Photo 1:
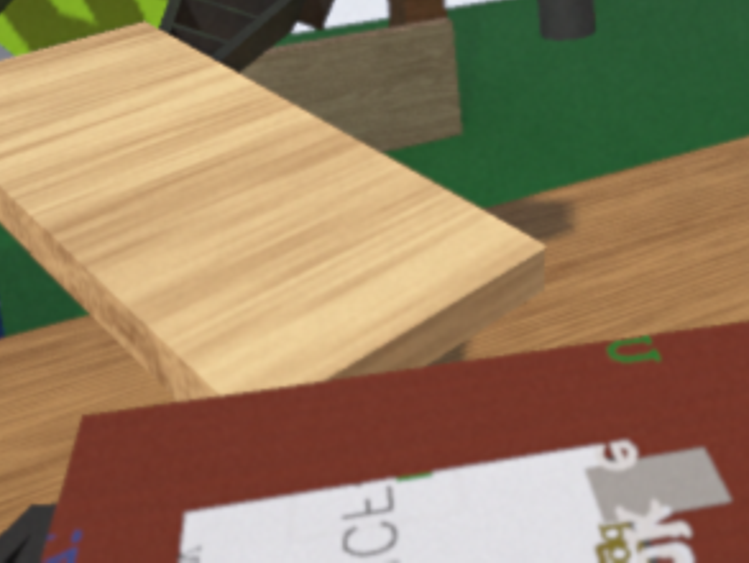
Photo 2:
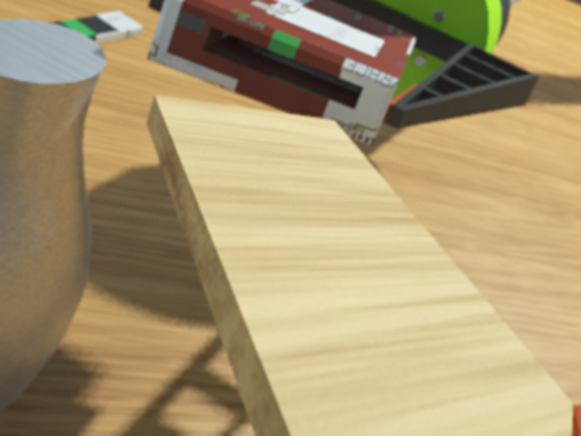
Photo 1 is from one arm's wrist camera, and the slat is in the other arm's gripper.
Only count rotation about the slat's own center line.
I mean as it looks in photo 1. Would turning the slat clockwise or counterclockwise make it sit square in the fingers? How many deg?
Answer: 28° clockwise

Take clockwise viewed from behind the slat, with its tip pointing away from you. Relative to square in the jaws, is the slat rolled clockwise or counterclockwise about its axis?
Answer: Clockwise
